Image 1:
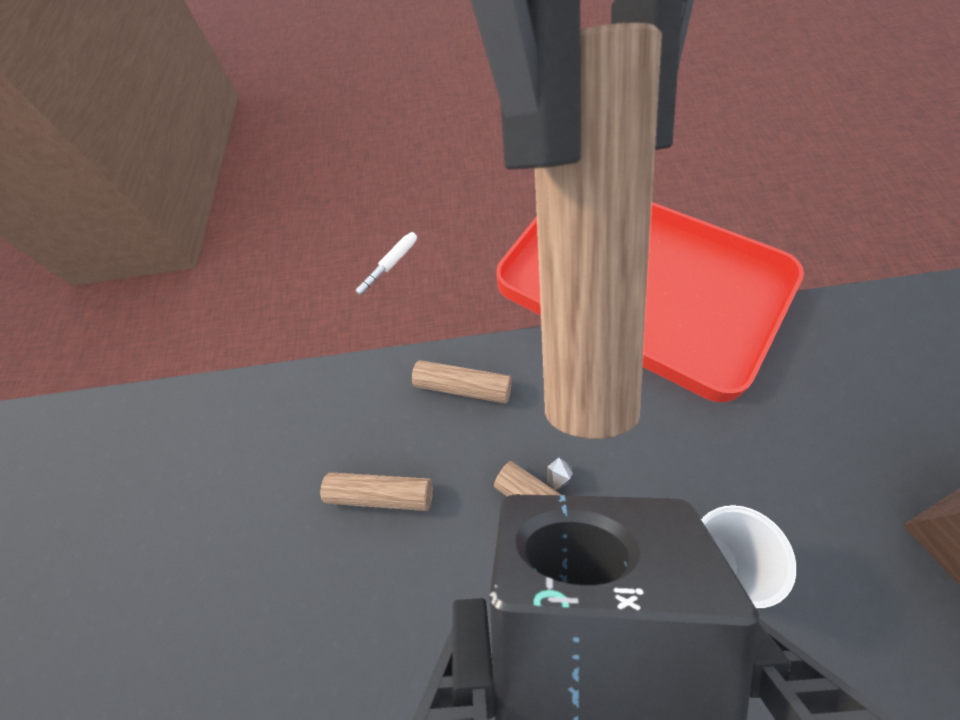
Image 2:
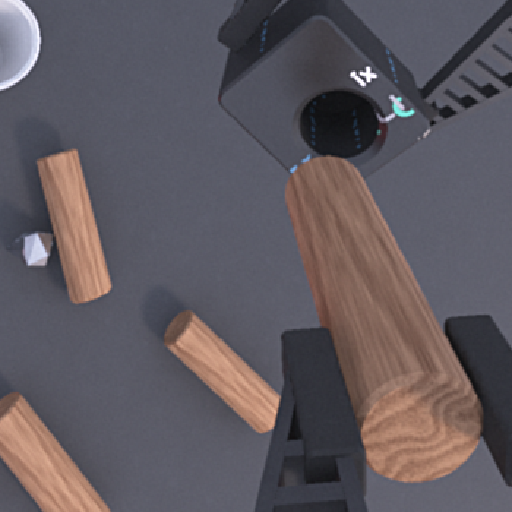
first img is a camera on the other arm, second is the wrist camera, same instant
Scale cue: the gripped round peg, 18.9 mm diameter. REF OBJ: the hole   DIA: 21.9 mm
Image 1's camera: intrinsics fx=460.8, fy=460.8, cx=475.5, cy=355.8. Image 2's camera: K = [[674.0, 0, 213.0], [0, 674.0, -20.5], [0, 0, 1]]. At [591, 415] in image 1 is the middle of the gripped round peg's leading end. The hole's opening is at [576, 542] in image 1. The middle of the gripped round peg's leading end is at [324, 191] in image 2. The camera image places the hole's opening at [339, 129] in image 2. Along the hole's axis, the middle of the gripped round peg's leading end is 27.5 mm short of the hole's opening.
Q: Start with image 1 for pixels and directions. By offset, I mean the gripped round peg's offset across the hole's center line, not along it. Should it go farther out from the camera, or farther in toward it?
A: Farther in toward the camera, 4.1 mm.

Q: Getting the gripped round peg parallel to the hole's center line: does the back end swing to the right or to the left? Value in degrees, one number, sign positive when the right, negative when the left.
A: 1

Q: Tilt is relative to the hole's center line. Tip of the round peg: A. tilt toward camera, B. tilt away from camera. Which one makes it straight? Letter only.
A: A

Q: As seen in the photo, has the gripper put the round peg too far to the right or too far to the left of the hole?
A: It has put it too far to the right.

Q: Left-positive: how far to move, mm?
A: 2.8 mm

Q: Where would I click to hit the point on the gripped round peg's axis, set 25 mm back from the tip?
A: [592, 299]

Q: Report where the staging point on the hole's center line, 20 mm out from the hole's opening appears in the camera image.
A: [576, 456]

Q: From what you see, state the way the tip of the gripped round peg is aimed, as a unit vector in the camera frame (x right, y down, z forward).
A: [0.10, 0.91, 0.41]

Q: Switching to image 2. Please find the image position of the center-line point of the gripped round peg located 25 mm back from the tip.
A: [350, 256]

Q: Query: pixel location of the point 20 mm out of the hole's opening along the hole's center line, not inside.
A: [343, 172]

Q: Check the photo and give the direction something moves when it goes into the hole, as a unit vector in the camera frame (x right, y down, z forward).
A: [0.12, -0.33, 0.94]

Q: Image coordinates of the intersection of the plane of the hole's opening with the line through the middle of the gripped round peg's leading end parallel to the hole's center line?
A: [320, 128]

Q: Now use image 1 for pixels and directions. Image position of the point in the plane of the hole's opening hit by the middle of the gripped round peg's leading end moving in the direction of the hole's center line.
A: [589, 532]
